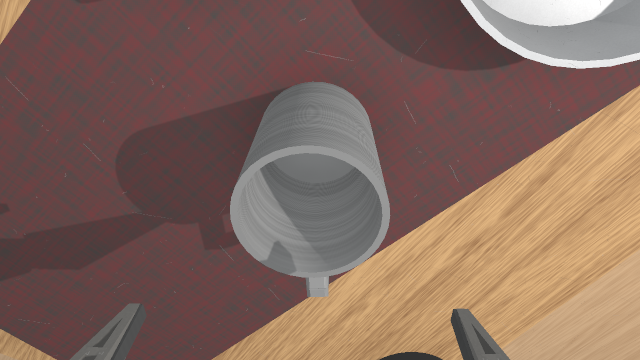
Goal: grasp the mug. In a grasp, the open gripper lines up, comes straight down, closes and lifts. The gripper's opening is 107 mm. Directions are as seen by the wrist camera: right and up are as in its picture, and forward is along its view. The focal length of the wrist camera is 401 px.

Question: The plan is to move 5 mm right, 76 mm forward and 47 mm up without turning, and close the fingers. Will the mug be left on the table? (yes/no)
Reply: no
